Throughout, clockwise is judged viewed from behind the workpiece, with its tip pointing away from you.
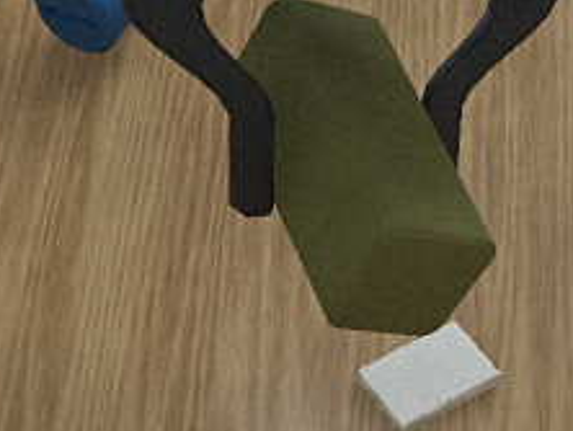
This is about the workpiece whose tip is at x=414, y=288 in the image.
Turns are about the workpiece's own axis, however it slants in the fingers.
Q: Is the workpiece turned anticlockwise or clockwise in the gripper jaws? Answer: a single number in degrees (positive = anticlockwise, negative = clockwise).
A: +17

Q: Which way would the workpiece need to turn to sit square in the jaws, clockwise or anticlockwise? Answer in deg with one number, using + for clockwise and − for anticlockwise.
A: +17
